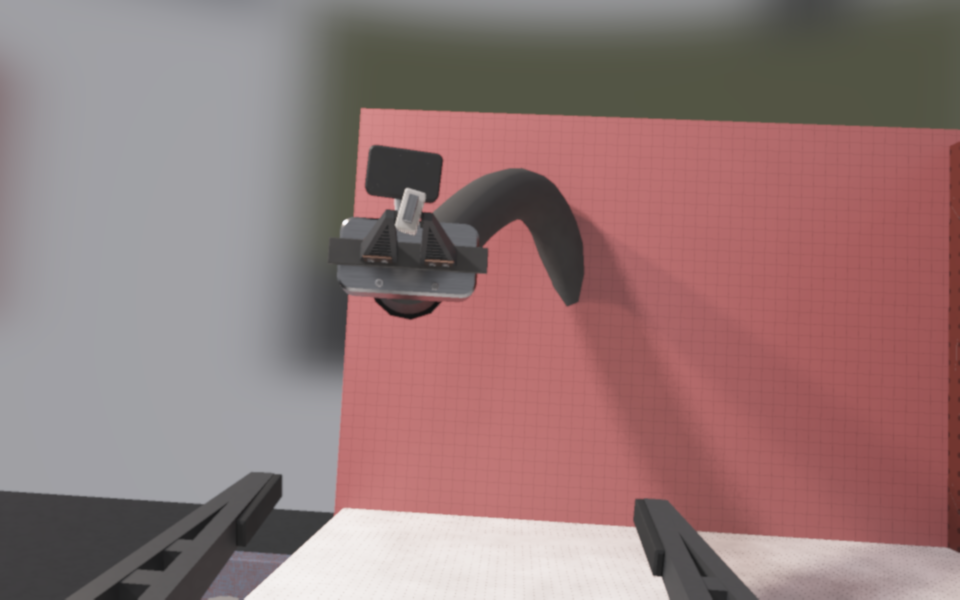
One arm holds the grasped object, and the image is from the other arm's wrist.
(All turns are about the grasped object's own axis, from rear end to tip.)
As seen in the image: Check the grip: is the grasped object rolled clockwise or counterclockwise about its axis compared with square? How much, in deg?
Clockwise, 12°
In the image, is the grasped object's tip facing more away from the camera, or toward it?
Toward
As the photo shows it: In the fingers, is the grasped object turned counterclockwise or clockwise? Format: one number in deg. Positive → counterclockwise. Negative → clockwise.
-12
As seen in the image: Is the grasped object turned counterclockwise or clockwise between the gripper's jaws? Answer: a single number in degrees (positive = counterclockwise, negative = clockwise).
-12
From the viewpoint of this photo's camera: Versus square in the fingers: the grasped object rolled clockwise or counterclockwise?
Clockwise
